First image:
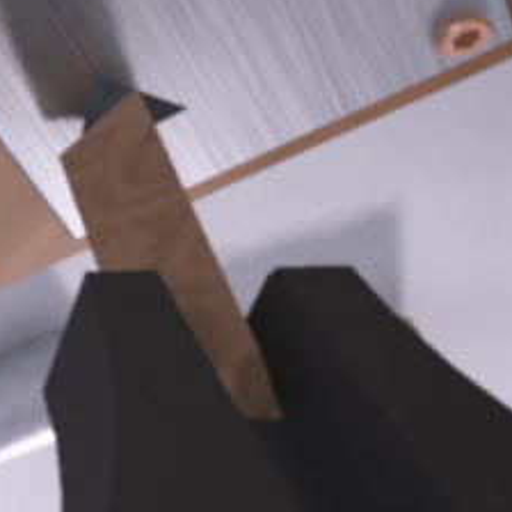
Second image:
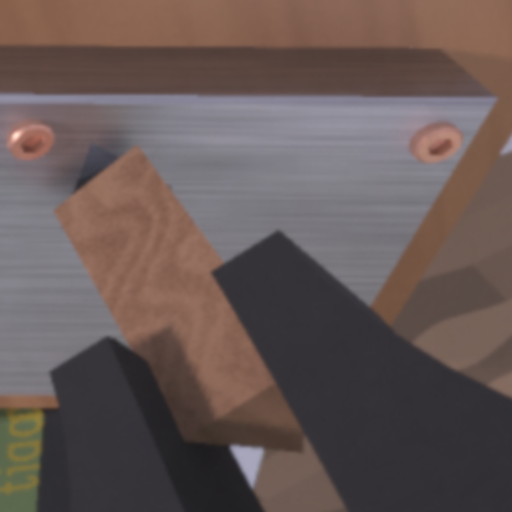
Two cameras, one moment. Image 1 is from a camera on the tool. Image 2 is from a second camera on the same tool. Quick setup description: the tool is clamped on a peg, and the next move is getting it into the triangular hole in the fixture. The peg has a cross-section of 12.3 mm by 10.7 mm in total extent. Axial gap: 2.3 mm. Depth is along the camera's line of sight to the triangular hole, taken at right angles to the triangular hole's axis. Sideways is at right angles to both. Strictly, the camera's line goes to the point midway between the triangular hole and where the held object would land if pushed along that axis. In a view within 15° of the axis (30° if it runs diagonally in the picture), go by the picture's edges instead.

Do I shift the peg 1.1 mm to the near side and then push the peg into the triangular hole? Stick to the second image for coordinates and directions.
No. That move goes the wrong way. Swing the peg's back end 2° to the far side, pivoting on its tip. Turn it 38° counterclockwise, as seen from its back end. Shift the peg 1.1 mm to the far side. Then push it straight in.
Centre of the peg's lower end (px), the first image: (119, 134)
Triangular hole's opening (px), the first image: (118, 116)
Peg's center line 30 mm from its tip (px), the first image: (204, 337)
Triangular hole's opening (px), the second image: (108, 187)
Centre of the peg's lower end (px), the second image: (112, 193)
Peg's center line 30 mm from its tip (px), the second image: (228, 369)
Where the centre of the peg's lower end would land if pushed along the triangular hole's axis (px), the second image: (105, 181)
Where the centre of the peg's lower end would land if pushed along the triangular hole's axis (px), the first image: (112, 122)

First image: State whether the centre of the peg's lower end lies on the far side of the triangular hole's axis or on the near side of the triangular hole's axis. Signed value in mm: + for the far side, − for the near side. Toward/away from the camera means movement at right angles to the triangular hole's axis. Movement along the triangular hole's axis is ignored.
0.6
